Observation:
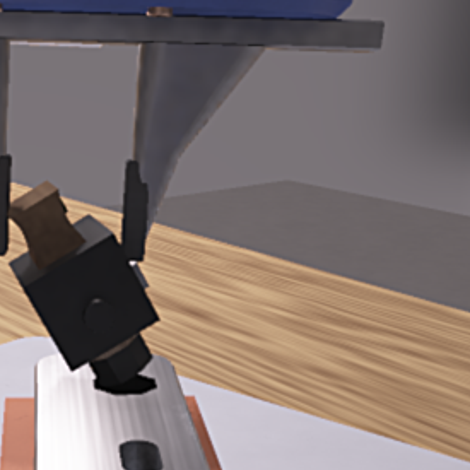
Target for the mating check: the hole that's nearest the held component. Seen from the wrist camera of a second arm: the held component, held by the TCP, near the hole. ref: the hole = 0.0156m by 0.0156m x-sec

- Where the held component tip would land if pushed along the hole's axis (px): (125, 383)
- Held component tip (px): (125, 369)
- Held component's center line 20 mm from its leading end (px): (87, 301)
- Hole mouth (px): (124, 383)
